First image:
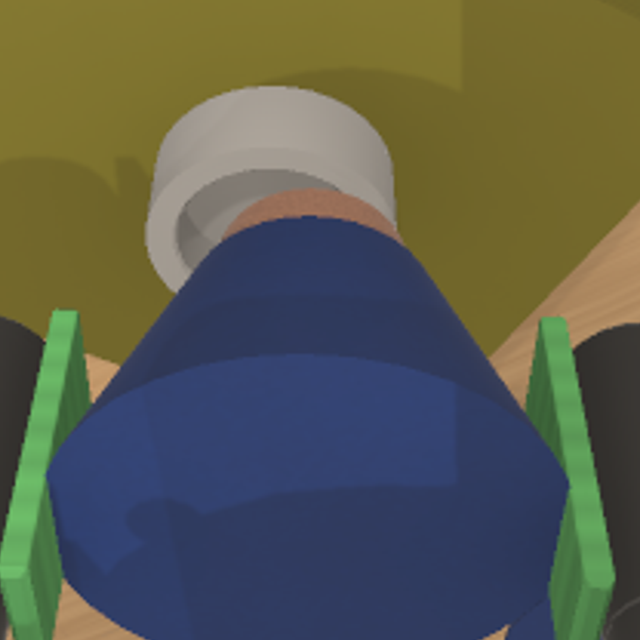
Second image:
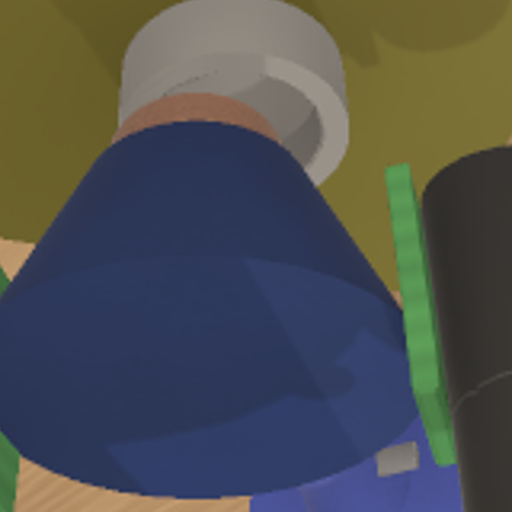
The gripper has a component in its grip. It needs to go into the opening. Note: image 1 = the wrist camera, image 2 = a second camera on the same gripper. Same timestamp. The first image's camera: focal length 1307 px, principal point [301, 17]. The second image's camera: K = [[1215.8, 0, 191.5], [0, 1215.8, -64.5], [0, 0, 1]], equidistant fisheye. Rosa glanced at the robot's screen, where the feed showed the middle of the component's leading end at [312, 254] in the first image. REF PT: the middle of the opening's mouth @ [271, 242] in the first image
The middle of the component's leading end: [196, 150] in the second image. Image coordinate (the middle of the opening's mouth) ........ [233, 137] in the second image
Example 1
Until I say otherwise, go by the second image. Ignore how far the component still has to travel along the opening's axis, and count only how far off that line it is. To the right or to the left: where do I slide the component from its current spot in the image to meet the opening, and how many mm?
To the right, 3 mm
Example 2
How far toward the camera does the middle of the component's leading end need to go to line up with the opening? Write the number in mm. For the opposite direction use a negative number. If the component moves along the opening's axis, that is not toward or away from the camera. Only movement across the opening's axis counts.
1
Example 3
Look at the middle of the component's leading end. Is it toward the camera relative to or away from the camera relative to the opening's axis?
Away
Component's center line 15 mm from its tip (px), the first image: [309, 395]
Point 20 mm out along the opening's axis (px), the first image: [263, 435]
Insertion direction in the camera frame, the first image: [0.01, -0.58, 0.82]
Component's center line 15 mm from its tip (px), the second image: [196, 279]
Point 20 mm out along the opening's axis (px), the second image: [236, 311]
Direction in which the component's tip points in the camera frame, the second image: [0.00, -0.60, 0.80]
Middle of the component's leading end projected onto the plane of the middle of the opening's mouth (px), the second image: [196, 142]
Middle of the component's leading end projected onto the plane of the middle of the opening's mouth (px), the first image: [312, 245]
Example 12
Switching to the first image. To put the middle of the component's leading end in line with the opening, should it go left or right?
Left
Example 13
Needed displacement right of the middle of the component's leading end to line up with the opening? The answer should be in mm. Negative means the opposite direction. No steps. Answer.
-4
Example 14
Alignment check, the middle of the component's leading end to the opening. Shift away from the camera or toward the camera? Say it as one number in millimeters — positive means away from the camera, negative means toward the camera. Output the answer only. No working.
0
